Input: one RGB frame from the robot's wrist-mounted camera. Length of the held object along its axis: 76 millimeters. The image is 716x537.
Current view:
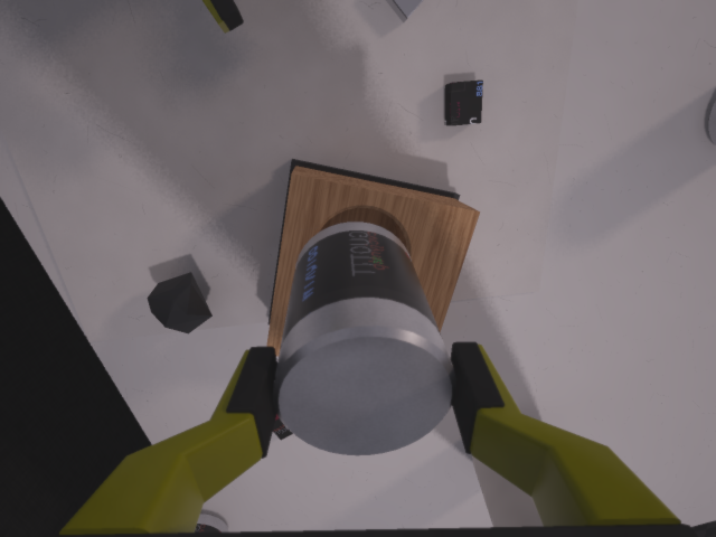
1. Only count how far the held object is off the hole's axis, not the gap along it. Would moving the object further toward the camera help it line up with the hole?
No
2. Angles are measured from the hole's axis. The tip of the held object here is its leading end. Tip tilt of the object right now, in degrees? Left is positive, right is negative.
-5°
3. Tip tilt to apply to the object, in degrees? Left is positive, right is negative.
+5°
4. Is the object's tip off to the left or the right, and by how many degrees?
The right, 5°
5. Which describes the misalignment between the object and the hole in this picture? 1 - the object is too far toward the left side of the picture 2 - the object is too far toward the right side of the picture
1
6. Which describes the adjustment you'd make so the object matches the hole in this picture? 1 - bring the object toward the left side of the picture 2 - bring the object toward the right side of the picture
2
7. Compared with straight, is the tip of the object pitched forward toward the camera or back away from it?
The tip is pitched forward toward the camera.
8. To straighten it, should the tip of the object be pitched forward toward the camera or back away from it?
The tip should be pitched back away from the camera.
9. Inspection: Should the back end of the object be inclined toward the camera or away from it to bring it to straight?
The back end should be inclined 7° toward the camera.
